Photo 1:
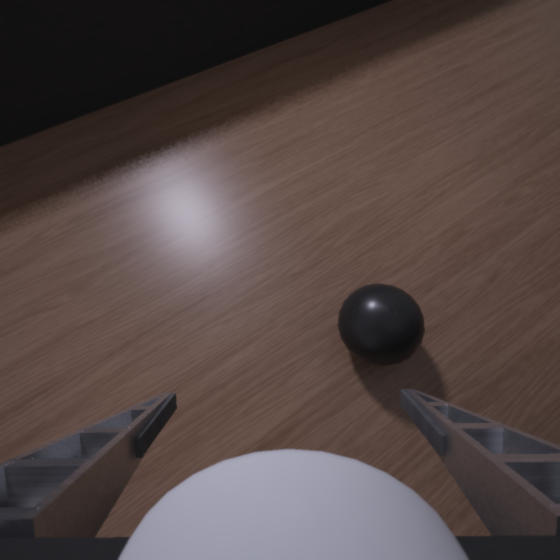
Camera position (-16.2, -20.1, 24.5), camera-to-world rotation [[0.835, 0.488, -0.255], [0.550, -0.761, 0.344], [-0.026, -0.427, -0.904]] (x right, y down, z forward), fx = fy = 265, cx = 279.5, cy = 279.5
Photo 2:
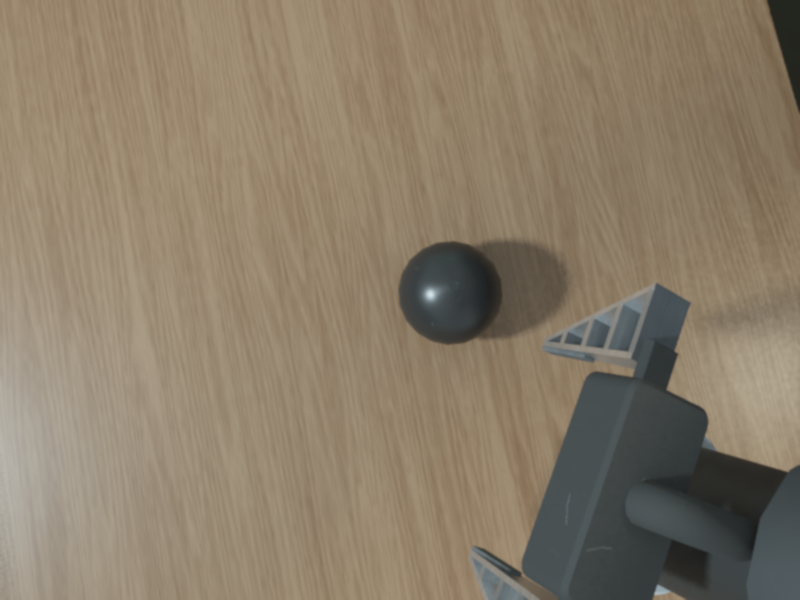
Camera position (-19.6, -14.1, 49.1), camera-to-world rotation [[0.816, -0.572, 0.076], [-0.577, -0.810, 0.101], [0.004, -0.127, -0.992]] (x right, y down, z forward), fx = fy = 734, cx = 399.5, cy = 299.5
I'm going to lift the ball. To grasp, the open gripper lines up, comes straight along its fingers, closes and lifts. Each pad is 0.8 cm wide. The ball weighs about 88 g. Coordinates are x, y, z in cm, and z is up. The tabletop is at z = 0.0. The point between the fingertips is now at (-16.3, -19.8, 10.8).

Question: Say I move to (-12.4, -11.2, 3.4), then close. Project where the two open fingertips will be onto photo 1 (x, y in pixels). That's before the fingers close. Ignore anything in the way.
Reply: (321, 332) and (454, 329)

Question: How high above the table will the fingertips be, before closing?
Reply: 3.4 cm

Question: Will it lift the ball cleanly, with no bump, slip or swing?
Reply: Yes.
